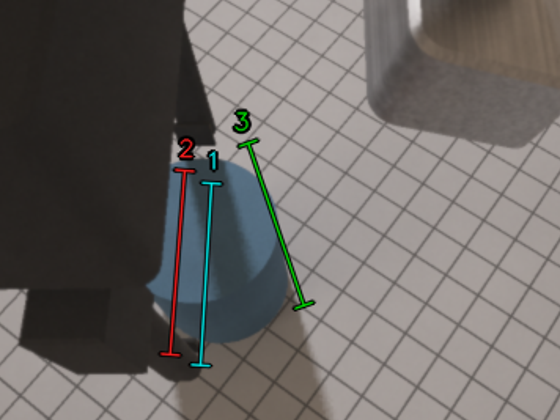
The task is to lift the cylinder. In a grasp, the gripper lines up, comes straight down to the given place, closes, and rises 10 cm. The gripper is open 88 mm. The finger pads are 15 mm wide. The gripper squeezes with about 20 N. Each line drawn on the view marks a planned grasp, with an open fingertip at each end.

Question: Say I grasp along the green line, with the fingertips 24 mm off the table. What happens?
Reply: A finger catches its edge, and pushes it aside.
